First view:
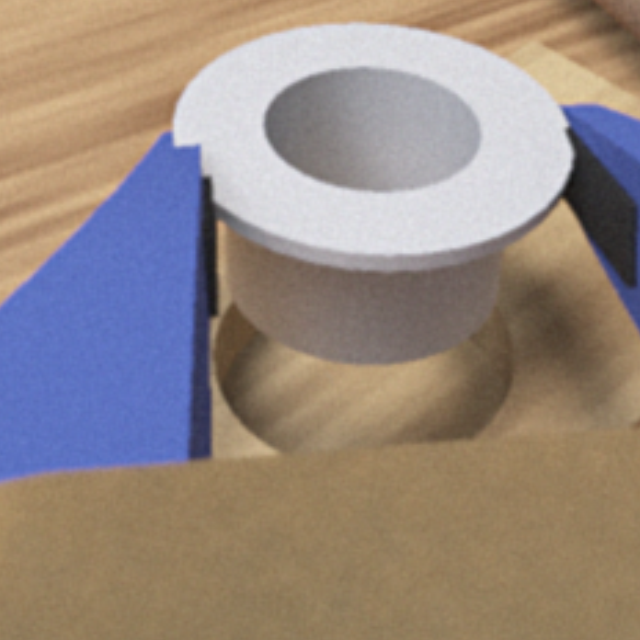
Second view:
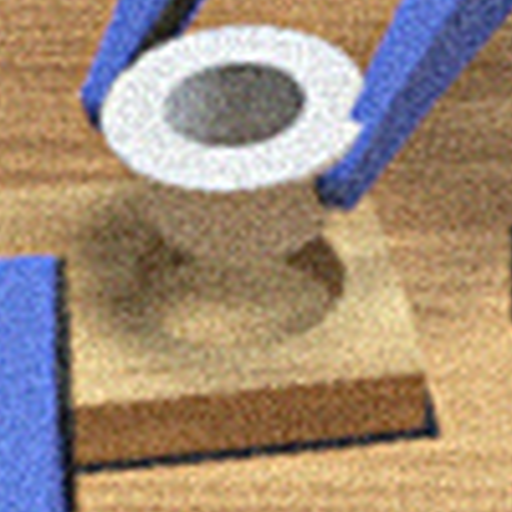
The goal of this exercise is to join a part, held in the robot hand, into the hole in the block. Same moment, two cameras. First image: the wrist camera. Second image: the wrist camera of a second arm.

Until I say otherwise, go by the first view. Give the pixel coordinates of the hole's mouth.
x=362, y=348
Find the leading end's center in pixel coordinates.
x=361, y=267
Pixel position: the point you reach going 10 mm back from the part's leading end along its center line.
x=366, y=196
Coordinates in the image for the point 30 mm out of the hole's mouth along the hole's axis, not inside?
x=364, y=156
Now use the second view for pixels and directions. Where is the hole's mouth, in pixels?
x=237, y=275
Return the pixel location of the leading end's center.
x=244, y=199
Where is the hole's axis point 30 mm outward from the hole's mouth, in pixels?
x=238, y=128
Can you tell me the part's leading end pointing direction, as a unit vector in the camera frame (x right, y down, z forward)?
[0.11, 0.76, 0.64]
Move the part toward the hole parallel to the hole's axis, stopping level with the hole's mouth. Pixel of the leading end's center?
x=244, y=270
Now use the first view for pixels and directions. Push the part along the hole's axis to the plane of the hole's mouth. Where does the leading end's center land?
x=360, y=358
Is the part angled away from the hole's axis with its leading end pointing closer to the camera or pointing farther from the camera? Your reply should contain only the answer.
closer
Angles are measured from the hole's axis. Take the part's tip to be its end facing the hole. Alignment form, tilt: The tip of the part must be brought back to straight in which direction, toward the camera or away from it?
The tip must be brought back 4° away from the camera.
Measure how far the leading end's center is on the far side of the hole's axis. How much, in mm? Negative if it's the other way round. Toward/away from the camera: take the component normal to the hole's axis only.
-1.5
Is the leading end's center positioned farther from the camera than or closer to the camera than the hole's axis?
closer
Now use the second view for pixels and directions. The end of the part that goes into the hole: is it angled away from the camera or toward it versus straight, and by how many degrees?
Away from the camera, 2°
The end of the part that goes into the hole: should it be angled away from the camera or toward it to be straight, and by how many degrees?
Toward the camera, 2°
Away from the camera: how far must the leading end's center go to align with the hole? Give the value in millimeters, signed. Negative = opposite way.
-1.1
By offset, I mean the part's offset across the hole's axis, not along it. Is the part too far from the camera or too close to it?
Too far from the camera, by 1.1 mm.
